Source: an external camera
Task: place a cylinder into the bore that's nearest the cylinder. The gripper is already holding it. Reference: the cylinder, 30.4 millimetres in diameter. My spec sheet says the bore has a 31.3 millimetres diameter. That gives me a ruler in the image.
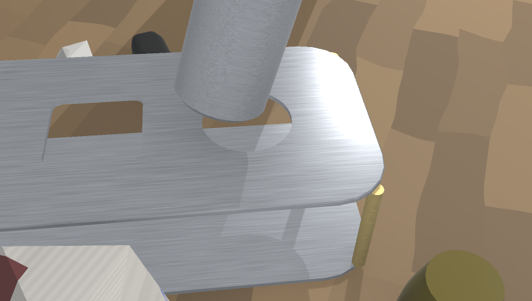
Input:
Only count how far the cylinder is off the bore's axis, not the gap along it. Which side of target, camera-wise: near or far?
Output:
Near.
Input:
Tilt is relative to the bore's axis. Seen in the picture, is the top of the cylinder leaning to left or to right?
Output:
right
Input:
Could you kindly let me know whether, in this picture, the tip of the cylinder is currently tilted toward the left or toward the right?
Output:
The tip is tilted toward the left.
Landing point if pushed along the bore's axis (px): (219,127)
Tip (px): (218,99)
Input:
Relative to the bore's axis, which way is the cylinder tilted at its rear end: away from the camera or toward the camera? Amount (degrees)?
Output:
Away, 10°
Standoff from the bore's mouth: 12.8 mm
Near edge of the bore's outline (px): (248,151)
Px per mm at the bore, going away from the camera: 1.9
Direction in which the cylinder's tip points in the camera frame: [-0.29, 0.79, 0.54]
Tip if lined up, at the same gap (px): (247,91)
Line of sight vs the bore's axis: 48°
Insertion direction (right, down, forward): [-0.03, 0.70, 0.71]
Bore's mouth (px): (246,119)
